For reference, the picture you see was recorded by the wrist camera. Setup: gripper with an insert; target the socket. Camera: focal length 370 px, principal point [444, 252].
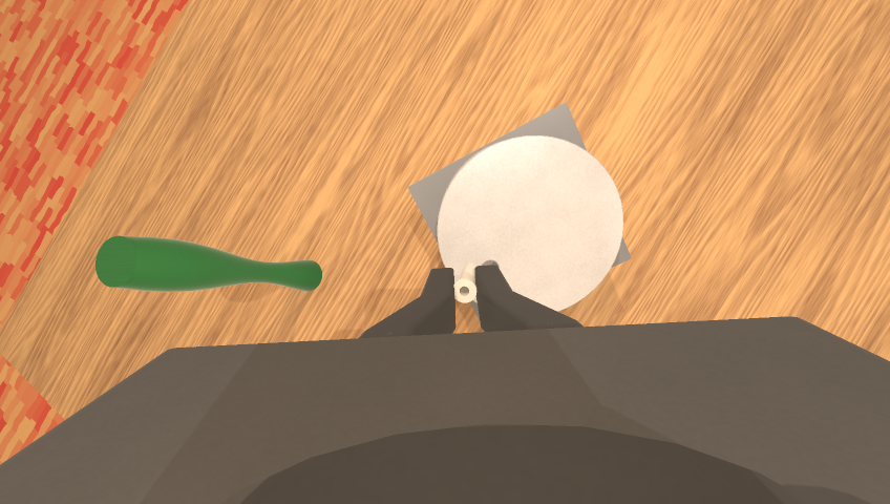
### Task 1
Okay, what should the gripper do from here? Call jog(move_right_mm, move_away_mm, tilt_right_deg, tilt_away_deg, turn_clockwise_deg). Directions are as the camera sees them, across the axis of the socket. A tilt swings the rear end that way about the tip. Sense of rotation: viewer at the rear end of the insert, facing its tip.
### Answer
jog(8.7, 2.3, 6, 5, 0)

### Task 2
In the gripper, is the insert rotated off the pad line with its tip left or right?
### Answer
Right
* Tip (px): [471, 270]
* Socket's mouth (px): [490, 269]
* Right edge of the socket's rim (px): [499, 267]
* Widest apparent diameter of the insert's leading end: 15 px
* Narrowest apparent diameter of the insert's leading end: 14 px
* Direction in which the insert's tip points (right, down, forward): [0.15, -0.19, 0.97]
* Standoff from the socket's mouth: 2.4 mm
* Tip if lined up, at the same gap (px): [490, 270]
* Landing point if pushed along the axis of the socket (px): [471, 268]
